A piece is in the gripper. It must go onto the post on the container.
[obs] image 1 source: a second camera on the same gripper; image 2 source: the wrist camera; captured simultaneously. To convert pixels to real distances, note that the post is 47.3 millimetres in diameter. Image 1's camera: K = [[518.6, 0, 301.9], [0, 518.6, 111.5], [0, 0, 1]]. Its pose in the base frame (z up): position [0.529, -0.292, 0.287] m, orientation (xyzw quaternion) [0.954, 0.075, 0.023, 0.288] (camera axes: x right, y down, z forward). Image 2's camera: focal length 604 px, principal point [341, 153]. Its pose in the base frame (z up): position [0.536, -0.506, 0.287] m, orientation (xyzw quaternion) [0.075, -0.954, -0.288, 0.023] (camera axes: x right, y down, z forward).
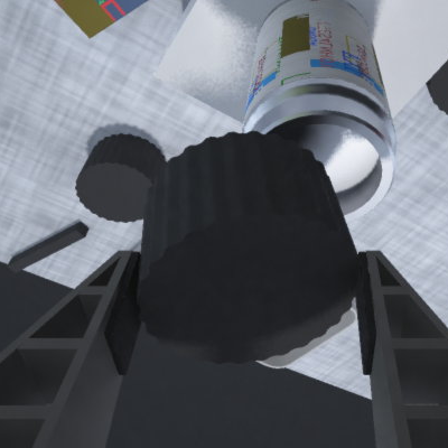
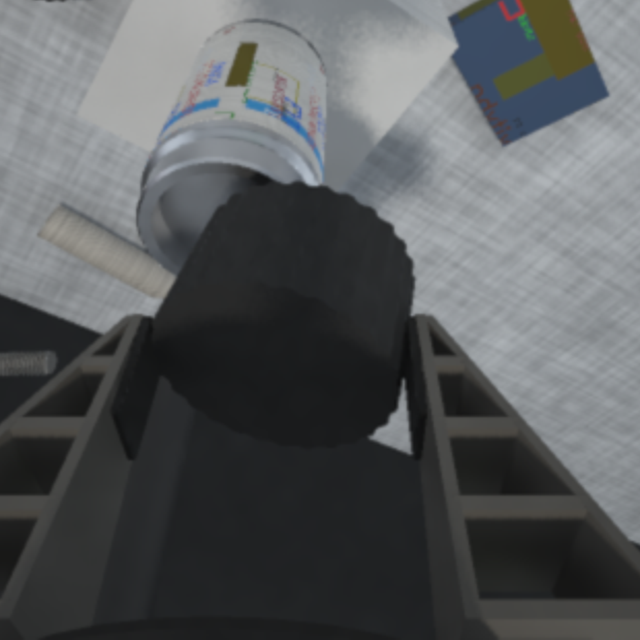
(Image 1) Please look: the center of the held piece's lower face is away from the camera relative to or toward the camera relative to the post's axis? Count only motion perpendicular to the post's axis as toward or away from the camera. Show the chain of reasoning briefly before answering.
Image 1: leading end at [241, 207], post at [319, 175]
Image 2: leading end at [307, 267], post at [224, 231]
Let g be the gap along the axis, d the offset away from image 1's camera, and s the offset to the right in image 1
s ≈ -22.9 mm
In image 1 it looks 8.5 mm out along the axis: 0.65 g + 0.76 d + 0.08 s = 8.5
In image 2 it looks 4.3 mm out along the axis: 0.67 g - 0.72 d + 0.17 s = 4.3
Solving: g = 14.0 mm, d = 1.6 mm
=> away

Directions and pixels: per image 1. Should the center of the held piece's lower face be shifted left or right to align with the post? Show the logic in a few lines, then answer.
Leading end at [241, 207], post at [319, 175]
Gap along the axis ≈ 13.9 mm
Pushed straight on, it lands at [246, 176]
Its miss has a component of 73.6 px left
Scale that way ≈ 3.22 px/mm
Offset = 73.6 / 3.22 = 22.9 mm
=> right

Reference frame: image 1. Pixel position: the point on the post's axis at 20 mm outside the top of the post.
[321, 222]

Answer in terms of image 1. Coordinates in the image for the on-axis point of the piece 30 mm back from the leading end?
[253, 292]

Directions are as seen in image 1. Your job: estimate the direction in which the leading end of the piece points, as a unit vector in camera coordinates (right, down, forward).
[-0.19, -0.53, 0.82]

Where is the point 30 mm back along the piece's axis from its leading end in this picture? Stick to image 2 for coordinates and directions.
[273, 369]

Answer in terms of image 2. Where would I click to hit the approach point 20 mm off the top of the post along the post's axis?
[210, 286]

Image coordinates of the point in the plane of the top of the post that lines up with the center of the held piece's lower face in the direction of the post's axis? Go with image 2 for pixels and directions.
[309, 230]

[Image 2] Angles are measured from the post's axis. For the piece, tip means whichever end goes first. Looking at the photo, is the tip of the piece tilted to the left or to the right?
To the right.

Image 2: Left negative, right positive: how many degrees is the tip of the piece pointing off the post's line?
11°
